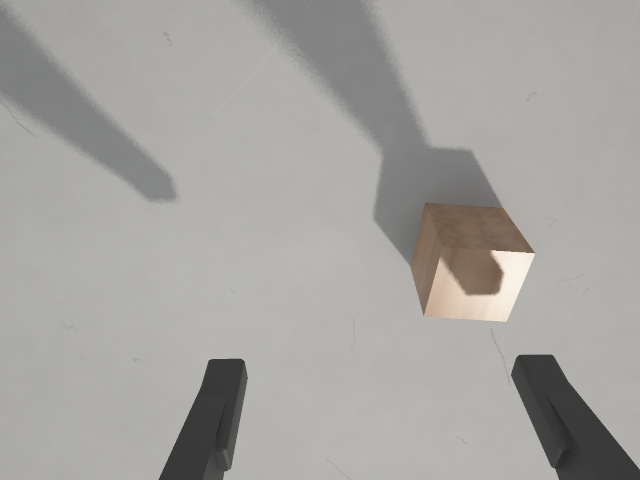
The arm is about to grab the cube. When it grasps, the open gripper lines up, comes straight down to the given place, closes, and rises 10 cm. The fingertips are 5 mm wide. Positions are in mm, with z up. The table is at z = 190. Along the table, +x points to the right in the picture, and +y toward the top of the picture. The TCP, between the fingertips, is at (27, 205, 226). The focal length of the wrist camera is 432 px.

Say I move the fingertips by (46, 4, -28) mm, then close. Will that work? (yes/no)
no

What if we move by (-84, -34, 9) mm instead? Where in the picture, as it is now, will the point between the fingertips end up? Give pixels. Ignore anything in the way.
(46, 478)

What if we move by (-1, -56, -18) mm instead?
(357, 436)

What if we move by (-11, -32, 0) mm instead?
(330, 446)
